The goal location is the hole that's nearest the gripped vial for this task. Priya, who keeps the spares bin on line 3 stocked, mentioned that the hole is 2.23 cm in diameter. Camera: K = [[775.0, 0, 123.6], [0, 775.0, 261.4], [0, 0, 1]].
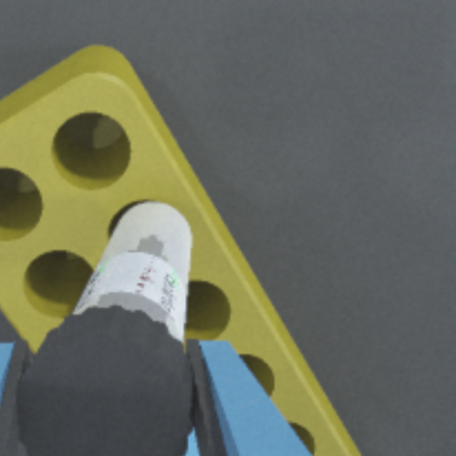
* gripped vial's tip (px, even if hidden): [153, 238]
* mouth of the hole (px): [145, 236]
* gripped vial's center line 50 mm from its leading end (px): [137, 295]
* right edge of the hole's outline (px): [182, 230]
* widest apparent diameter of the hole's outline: 76 px
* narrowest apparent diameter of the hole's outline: 71 px
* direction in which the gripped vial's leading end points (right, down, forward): [0.11, -0.27, 0.96]
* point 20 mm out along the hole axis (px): [148, 262]
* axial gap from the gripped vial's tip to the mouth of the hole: 10.0 mm
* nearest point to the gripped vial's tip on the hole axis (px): [146, 248]
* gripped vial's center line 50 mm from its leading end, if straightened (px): [166, 319]
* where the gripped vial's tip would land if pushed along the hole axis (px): [151, 226]
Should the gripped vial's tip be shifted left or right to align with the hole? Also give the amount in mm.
left, 2.2 mm
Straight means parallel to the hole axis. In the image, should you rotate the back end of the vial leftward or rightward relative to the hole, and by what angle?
Rightward, 6°
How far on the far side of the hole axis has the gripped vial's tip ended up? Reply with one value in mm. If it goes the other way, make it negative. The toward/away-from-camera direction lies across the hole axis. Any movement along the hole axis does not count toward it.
-2.6
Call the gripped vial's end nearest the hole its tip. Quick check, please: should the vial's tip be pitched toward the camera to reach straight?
Yes
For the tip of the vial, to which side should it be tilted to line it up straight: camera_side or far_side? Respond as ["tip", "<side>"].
["tip", "camera_side"]
